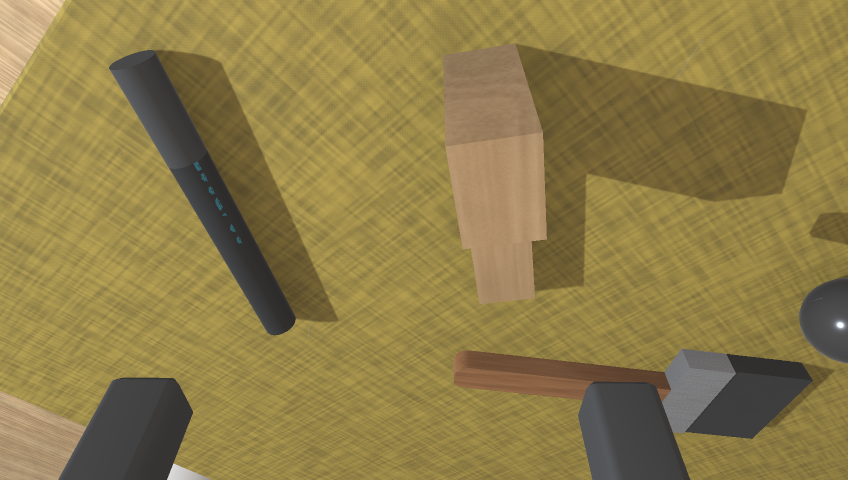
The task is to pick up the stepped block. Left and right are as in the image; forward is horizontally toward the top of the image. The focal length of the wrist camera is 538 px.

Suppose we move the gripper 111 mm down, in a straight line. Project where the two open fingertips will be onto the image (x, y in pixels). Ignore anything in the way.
(297, 126) and (516, 126)

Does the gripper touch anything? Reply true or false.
true

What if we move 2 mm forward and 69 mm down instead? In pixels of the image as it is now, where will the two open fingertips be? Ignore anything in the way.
(268, 188) and (533, 189)

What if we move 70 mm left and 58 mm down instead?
(14, 213) and (287, 213)
